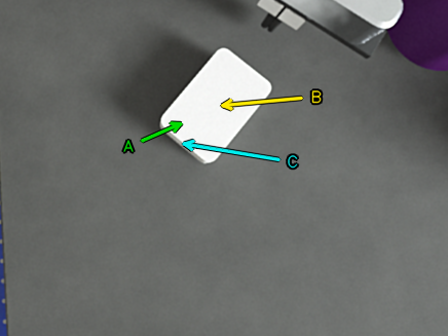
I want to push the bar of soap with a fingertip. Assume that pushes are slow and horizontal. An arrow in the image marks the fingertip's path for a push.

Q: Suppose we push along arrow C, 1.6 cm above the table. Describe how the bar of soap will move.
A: It slides, and turns clockwise by about 35° (seen from above).
